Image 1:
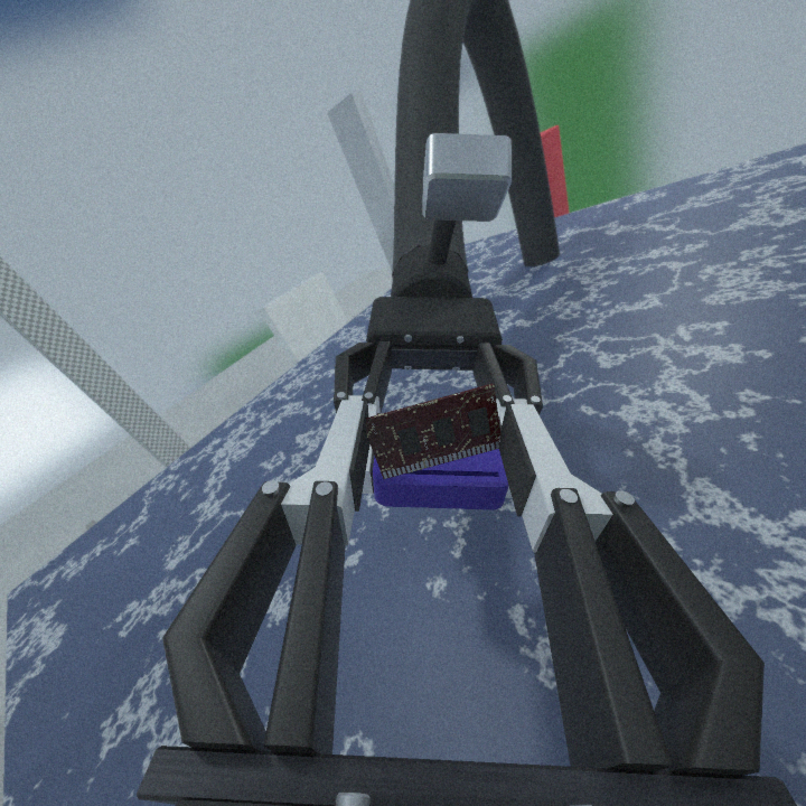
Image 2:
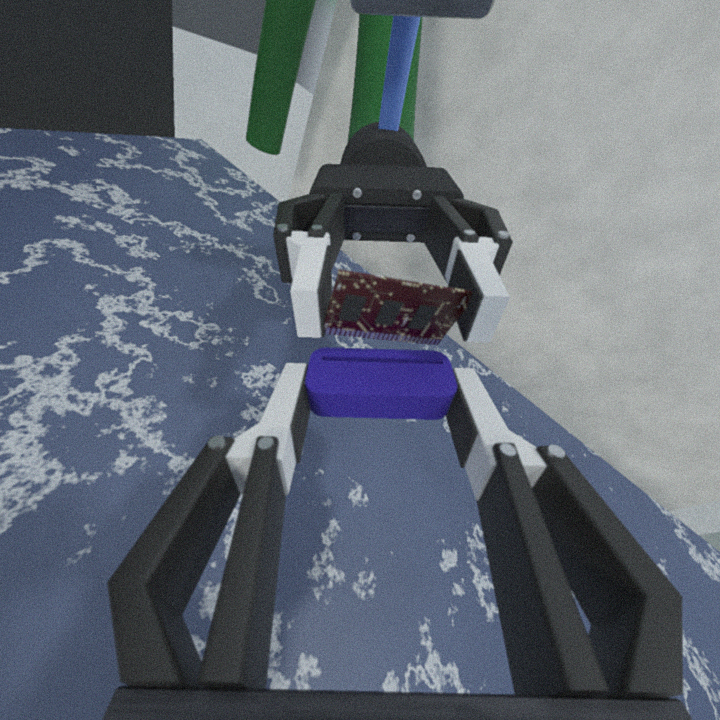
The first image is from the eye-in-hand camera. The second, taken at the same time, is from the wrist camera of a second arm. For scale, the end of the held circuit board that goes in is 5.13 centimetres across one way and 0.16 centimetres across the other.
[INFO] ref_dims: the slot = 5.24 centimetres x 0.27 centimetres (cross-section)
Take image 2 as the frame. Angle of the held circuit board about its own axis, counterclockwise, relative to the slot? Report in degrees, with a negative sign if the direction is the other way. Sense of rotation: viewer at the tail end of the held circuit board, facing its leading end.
8.6
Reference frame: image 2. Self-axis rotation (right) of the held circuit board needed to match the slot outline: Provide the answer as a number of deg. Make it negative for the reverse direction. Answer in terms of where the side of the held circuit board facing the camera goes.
-8.6
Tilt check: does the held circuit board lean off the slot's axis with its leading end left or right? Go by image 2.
Left
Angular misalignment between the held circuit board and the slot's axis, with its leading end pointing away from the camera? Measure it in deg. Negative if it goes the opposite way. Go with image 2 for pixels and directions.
5.8
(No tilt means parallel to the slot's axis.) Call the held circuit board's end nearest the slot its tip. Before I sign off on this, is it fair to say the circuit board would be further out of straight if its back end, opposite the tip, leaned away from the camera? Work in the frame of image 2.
No
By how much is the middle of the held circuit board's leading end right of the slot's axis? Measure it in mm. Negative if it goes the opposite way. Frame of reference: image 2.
-0.8
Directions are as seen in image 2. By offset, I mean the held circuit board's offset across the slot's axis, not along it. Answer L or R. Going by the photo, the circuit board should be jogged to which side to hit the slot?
R
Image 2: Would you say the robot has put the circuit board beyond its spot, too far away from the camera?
Yes
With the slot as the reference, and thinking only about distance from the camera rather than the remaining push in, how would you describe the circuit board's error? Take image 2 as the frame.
Further from the camera than the target
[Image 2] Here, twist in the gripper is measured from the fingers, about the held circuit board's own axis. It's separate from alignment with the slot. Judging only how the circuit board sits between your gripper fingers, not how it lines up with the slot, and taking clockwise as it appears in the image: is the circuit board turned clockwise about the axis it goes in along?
No
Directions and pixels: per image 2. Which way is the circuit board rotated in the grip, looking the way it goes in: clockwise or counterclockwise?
counterclockwise
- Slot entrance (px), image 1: [439, 472]
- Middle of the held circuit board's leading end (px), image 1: [442, 462]
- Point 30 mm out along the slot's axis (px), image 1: [444, 421]
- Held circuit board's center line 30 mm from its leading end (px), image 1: [427, 402]
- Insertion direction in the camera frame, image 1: [0.00, 0.79, 0.61]
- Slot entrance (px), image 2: [382, 360]
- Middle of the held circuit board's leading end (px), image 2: [382, 338]
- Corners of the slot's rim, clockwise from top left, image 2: [322, 356], [442, 359], [443, 364], [321, 360]
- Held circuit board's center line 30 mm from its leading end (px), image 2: [412, 282]
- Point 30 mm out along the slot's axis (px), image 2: [388, 301]
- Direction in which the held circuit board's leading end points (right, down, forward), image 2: [-0.28, 0.58, 0.77]
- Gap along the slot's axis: 9.7 mm
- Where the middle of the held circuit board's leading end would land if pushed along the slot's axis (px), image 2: [380, 355]
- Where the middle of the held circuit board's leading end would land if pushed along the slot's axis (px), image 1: [440, 477]
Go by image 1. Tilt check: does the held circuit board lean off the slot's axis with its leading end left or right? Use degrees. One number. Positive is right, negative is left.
15.7
